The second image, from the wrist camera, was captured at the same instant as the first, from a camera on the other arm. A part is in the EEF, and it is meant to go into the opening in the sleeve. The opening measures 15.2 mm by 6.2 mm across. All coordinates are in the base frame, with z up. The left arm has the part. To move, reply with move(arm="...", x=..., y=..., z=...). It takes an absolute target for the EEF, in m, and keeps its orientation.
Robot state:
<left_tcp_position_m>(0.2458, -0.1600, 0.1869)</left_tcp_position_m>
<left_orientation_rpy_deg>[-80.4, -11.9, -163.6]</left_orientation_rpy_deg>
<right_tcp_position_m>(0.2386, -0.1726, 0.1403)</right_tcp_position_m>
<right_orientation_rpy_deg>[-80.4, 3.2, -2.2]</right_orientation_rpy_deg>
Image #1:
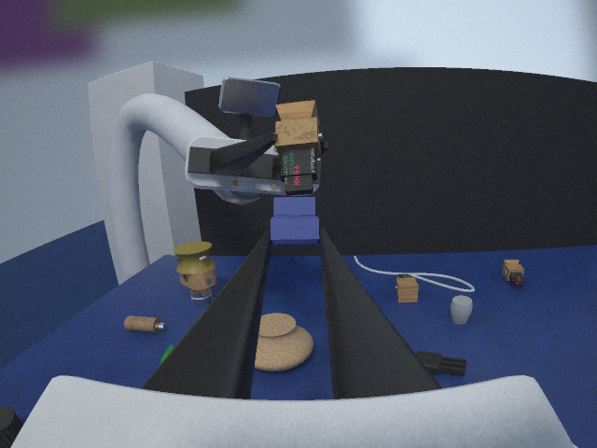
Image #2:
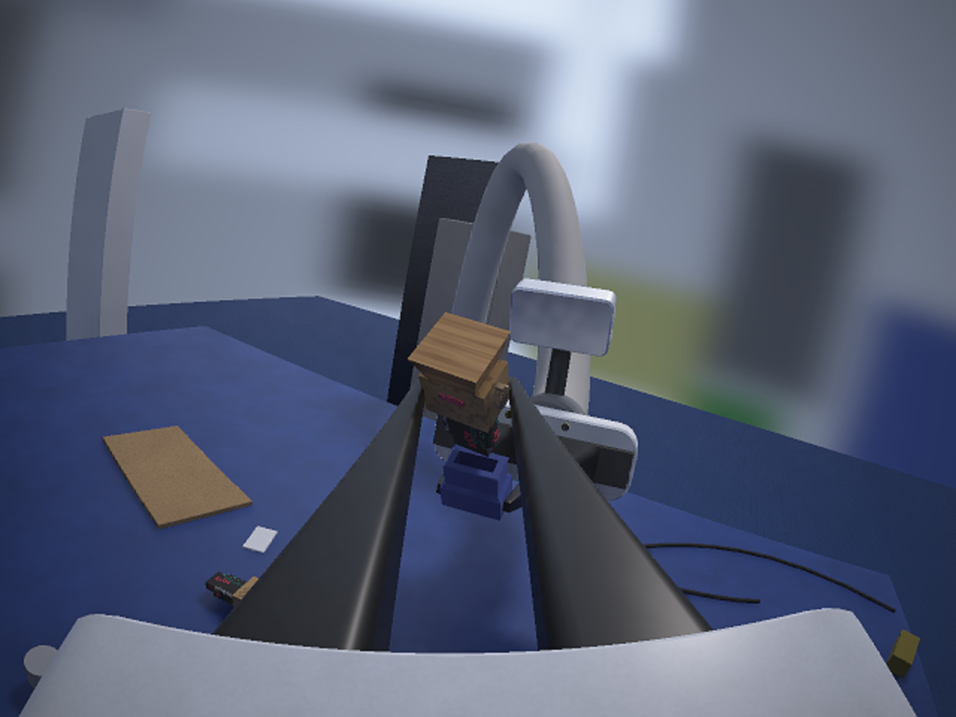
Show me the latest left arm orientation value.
[-80.4, -11.9, -163.6]
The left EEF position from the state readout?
(0.2458, -0.1600, 0.1869)
